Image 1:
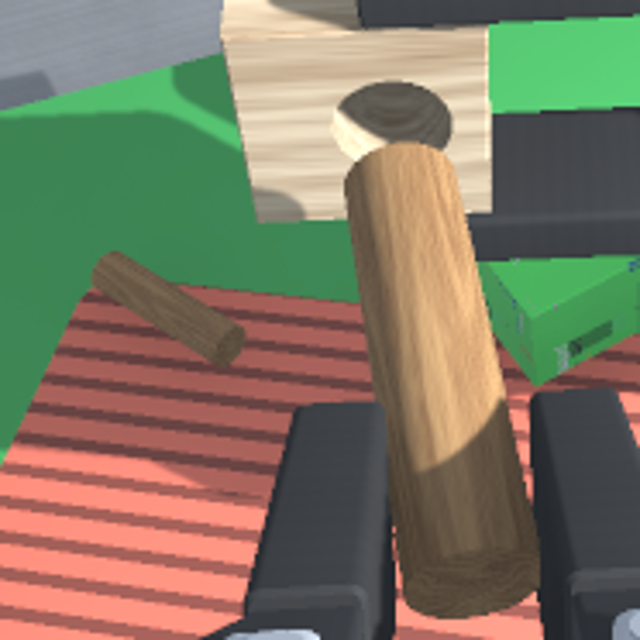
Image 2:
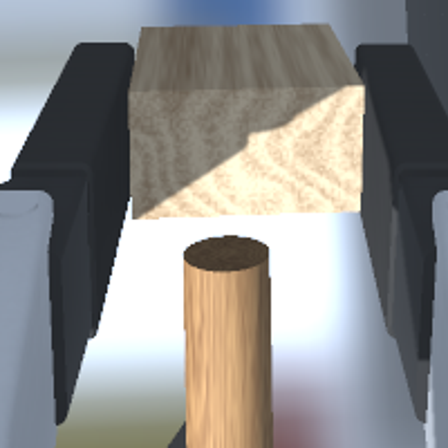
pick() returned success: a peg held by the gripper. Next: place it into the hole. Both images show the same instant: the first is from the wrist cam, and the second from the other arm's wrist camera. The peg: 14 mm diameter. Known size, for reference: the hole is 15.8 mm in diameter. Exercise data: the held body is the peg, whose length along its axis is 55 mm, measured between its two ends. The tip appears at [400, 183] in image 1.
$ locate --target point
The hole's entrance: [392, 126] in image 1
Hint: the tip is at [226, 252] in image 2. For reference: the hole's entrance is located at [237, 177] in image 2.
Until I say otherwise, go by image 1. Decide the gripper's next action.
Tilt the peg's back end 6.9° left, pivoting on its tip. Shift the peg 0.8 mm left and 1.9 mm away from the camera. Then push it straight in.

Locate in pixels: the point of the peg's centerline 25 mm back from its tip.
[429, 342]

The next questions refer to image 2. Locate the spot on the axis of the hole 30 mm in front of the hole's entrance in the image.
[237, 350]

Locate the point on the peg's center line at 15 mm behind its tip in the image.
[228, 344]

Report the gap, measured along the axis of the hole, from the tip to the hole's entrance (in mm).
12.2

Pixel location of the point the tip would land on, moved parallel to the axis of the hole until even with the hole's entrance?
[226, 180]

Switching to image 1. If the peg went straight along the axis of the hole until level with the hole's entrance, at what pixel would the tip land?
[398, 116]

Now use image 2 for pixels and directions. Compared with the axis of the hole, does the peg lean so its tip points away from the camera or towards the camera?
Away

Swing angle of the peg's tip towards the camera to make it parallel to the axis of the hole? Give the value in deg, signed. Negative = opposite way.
6.8
